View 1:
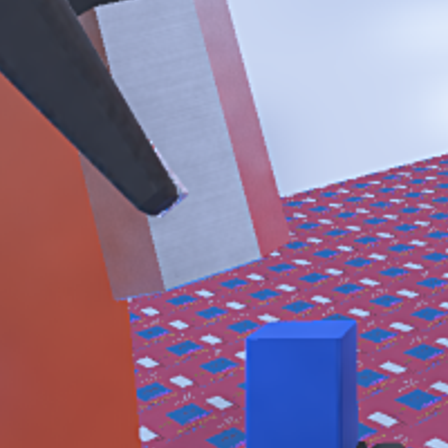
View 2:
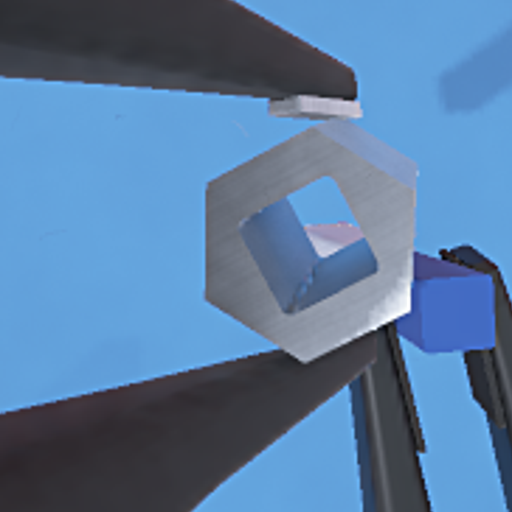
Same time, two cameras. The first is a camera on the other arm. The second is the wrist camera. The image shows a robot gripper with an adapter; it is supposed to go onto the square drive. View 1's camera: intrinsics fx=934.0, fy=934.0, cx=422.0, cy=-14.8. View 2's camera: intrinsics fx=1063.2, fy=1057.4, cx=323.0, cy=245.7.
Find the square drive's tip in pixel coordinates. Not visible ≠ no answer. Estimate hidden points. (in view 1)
(303,329)

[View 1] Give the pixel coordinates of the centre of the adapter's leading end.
(206,270)

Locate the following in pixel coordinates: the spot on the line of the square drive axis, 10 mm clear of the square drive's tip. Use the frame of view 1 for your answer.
(303,252)

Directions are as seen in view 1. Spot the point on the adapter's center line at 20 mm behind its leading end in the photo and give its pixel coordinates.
(175,149)

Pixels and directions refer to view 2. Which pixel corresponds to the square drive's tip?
(458,314)

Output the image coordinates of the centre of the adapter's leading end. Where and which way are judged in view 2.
(337,205)

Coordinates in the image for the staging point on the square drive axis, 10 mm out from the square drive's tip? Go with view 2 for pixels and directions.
(475,322)

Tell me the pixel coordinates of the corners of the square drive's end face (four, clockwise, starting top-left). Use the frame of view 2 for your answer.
(419,280), (492,274), (495,347), (423,354)

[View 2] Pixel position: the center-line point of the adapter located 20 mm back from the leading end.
(325,221)

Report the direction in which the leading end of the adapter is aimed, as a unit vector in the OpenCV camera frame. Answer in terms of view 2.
[0.09, -0.15, 0.98]

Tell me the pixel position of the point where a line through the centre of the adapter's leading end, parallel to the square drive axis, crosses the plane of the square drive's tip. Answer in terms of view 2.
(331,203)

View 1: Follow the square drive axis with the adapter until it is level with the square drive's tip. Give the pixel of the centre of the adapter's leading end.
(205,306)

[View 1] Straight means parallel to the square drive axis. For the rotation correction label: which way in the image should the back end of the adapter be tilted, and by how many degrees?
Right, 15°

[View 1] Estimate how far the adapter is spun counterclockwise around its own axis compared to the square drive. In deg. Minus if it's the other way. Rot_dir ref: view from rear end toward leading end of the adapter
25

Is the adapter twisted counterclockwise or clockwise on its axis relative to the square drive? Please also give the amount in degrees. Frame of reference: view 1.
25° counterclockwise

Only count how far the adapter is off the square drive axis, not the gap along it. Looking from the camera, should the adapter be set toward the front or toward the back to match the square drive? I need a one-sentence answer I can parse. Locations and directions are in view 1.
It should be set toward the front.

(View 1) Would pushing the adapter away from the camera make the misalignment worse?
Yes

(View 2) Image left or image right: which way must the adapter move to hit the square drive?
Image right

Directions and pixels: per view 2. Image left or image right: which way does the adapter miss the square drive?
Image left
